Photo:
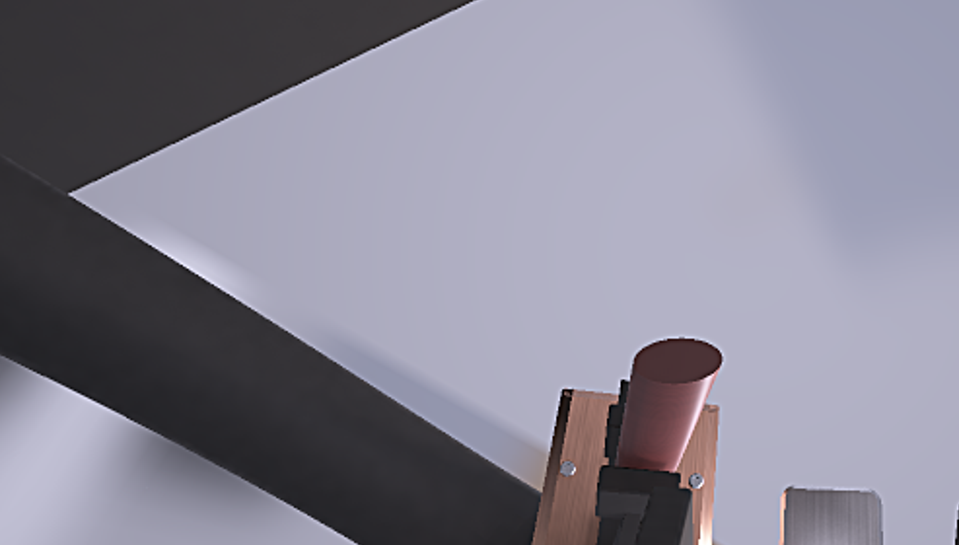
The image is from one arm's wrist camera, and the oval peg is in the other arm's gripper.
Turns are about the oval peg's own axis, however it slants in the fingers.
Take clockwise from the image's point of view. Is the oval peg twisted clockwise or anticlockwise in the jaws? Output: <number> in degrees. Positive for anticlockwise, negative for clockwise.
12

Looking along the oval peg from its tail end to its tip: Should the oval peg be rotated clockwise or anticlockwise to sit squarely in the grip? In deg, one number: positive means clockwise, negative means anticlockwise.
-12

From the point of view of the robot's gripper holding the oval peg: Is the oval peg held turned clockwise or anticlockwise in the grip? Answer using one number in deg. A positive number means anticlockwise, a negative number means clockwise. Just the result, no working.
-12

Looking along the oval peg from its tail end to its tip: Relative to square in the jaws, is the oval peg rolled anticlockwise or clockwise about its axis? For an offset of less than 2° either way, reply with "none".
clockwise
